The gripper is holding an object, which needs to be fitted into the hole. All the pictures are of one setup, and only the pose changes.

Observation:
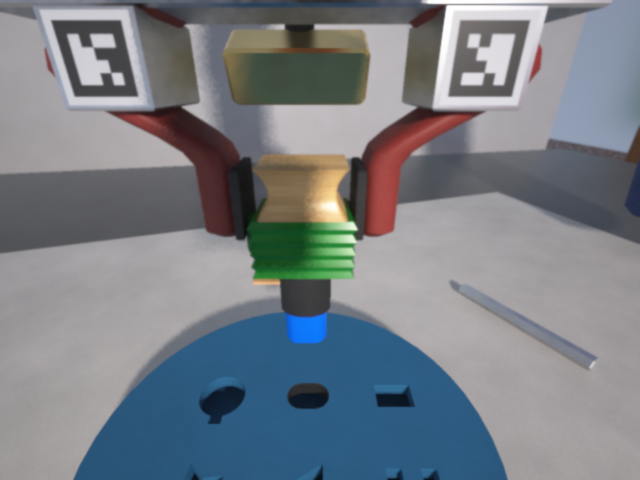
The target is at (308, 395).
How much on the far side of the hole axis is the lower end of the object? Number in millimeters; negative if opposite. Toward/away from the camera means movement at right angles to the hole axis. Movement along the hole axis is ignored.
0.0

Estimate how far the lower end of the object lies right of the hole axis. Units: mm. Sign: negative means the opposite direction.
0.0

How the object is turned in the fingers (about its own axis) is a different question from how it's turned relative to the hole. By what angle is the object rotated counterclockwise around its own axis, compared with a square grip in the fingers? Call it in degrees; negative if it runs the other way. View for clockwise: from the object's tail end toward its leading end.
0

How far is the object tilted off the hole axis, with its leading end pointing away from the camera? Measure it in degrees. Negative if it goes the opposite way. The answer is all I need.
0
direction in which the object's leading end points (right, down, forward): [0.00, 0.90, 0.44]
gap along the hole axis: 28.0 mm

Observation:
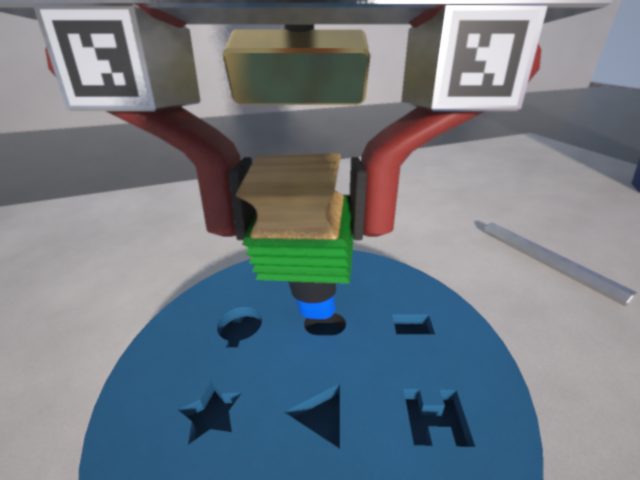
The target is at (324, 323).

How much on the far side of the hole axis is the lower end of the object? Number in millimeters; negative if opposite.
1.7

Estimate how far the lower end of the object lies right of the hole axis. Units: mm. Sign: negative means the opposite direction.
-2.3

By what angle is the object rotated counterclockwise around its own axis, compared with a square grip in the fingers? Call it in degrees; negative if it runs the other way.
-8

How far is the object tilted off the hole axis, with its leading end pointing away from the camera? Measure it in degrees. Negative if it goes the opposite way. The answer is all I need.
10
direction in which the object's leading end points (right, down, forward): [0.11, 0.72, 0.69]
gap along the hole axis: 5.5 mm

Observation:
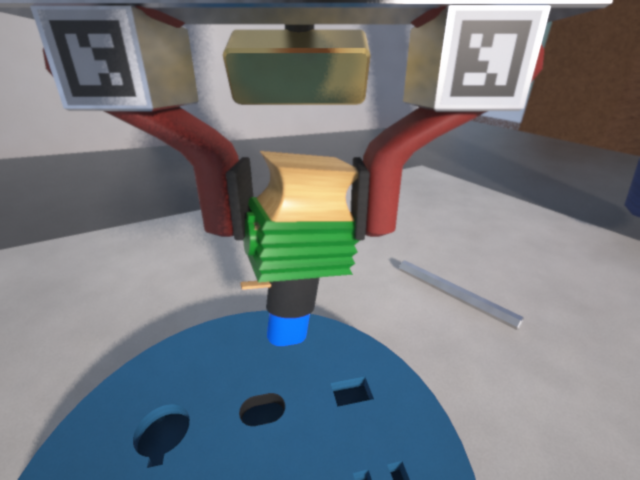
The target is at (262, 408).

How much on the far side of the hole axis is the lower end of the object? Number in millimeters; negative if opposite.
7.0

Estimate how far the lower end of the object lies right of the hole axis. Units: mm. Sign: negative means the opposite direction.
9.4

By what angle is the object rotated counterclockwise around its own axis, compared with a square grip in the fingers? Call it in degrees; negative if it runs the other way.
22

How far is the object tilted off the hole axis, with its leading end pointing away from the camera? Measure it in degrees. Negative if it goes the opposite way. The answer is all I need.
-4
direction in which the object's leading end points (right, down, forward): [-0.15, 0.90, 0.40]
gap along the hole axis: 23.5 mm

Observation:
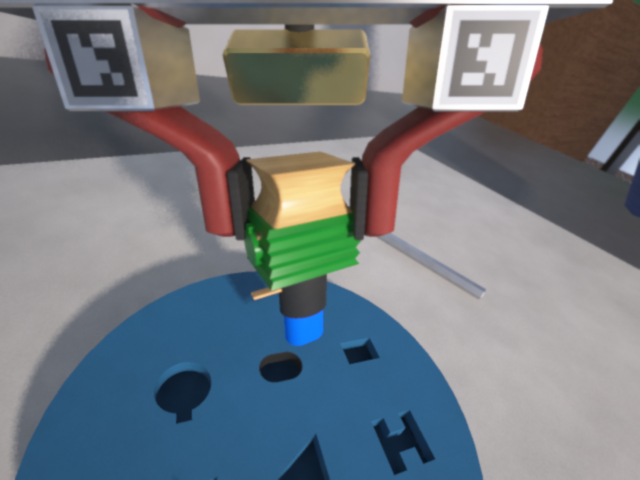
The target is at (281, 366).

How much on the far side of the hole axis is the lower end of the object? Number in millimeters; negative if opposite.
2.9

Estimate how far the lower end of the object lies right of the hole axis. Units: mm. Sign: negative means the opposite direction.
4.7

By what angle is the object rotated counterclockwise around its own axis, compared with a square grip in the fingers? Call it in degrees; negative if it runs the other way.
29

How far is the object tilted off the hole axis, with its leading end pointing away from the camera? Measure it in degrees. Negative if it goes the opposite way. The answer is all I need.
-9
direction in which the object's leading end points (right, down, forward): [0.00, 0.90, 0.44]
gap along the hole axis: 15.7 mm

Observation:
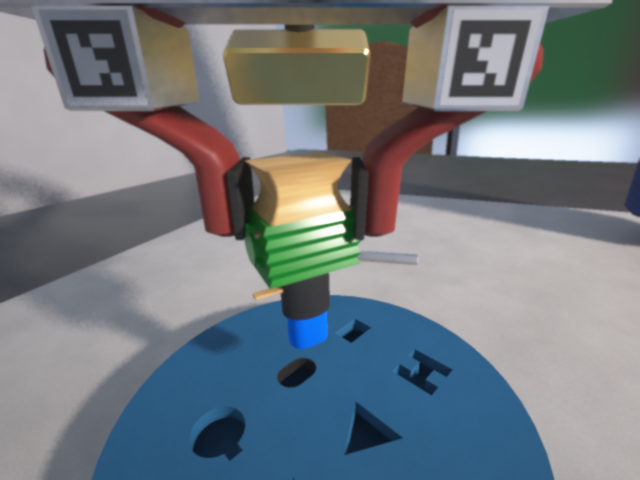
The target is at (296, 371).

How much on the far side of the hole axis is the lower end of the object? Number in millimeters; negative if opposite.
-6.4

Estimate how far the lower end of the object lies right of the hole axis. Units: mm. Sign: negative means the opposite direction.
4.8

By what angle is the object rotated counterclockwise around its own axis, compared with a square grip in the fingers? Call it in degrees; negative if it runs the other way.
27

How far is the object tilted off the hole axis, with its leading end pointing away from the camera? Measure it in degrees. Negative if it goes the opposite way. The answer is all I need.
0
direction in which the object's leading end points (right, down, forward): [0.04, 0.92, 0.40]
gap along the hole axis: 19.5 mm

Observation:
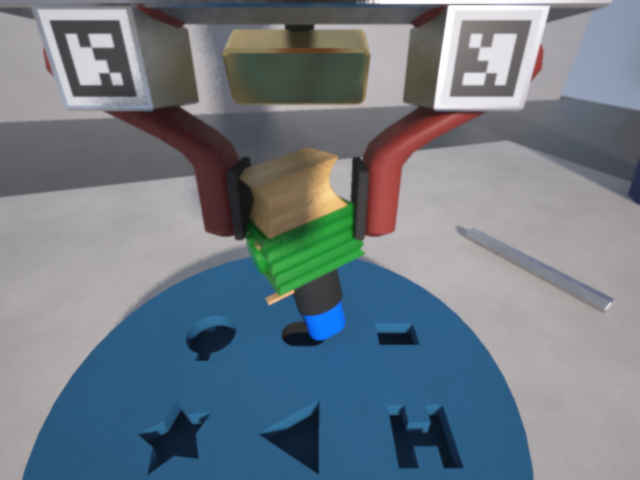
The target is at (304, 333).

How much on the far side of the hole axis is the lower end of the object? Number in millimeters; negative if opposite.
-0.5

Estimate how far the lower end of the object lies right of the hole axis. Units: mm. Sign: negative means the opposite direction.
7.6

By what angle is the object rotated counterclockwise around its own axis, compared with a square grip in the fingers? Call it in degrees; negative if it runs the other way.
28

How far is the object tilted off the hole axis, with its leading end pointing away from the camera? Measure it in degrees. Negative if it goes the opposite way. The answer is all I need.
-3
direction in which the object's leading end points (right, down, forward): [0.20, 0.85, 0.49]
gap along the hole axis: 3.2 mm

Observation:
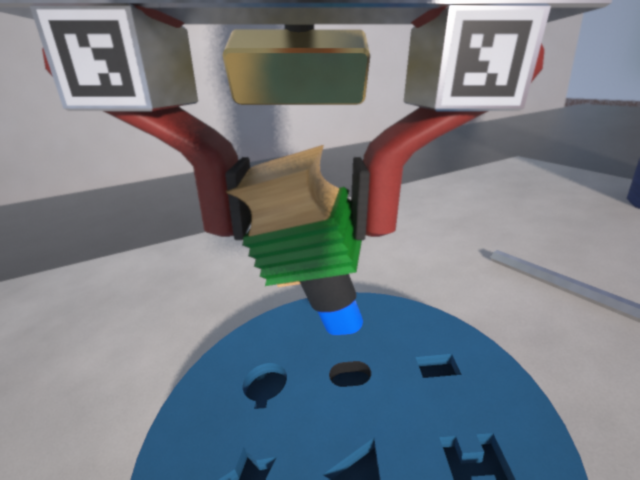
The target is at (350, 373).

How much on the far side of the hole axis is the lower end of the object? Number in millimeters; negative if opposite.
0.1

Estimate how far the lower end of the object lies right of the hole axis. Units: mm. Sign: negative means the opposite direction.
0.1

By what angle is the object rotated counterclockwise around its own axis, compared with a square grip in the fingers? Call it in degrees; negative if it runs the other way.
-12

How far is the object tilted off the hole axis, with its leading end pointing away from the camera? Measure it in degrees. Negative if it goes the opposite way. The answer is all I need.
2
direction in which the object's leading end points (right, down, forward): [0.34, 0.82, 0.46]
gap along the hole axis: 22.0 mm
